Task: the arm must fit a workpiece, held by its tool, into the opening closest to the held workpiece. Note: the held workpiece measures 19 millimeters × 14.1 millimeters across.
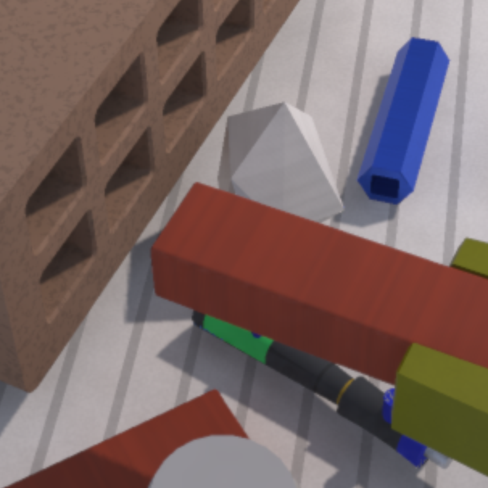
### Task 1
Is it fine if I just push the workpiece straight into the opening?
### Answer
Yes. It's lined up and straight, so guide it straight in.
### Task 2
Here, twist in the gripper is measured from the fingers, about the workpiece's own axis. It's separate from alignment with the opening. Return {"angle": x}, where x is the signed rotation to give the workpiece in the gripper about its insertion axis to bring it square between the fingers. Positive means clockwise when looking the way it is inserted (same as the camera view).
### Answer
{"angle": 3}
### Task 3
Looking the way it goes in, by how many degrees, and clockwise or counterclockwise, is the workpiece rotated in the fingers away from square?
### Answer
It's rotated 3° counterclockwise away from square.
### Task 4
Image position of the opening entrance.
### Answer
[57, 195]
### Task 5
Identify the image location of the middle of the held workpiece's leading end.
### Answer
[174, 237]
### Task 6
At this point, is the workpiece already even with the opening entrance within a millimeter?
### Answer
no
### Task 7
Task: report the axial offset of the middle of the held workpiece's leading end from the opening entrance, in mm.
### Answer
25.7
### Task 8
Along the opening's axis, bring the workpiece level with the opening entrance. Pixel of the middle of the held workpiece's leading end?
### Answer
[58, 195]
